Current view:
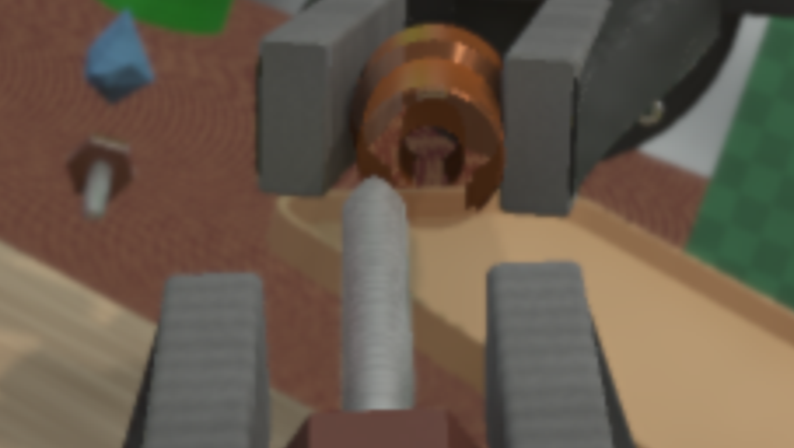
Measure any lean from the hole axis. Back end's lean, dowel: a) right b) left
a
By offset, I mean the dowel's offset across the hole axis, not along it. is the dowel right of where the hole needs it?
no
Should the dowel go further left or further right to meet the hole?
right
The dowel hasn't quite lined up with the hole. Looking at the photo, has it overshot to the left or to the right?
It has overshot to the left.
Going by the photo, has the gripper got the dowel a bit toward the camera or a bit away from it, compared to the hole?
A bit away from the camera, 0.8 mm.
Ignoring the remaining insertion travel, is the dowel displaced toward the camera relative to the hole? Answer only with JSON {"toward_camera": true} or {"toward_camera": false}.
{"toward_camera": false}
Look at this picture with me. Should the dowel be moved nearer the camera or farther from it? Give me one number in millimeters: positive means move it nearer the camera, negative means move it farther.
+0.8 mm
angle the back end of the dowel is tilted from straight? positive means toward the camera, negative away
-22°
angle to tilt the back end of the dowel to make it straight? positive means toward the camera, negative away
+22°
